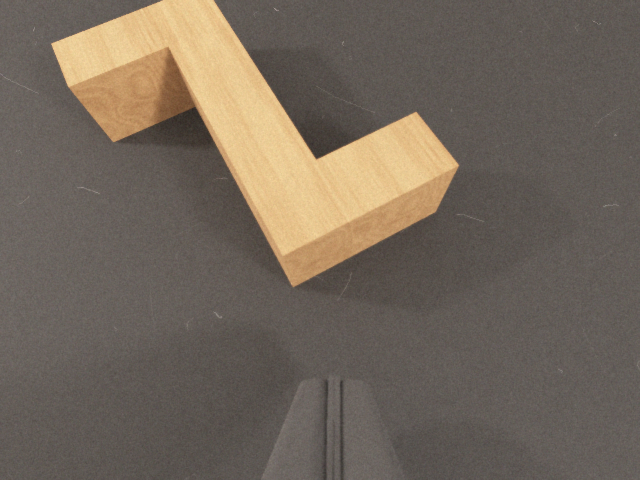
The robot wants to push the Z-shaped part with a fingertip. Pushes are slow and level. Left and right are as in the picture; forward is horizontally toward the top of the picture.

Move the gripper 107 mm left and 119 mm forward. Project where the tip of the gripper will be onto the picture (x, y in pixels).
(67, 82)

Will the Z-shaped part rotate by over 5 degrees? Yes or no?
Yes

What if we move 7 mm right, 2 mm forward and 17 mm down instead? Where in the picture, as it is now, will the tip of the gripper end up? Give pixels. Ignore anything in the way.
(355, 390)

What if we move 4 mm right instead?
(347, 394)
